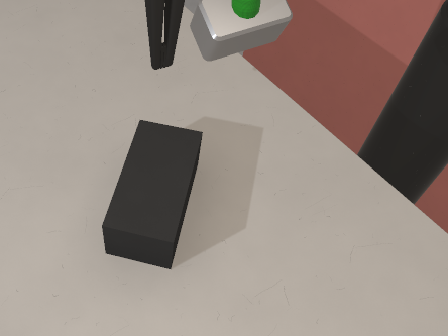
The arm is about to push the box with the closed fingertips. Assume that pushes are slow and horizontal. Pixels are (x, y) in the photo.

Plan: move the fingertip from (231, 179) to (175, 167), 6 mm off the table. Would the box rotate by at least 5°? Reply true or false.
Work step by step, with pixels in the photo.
In the photo, it goes mostly left.
The center of mass is at (154, 192). Projected to the push's height, it's at (154, 202).
The push's line passes above the center of mass.
Pushing left, above the center of mass, turns it counterclockwise.
Answer: true
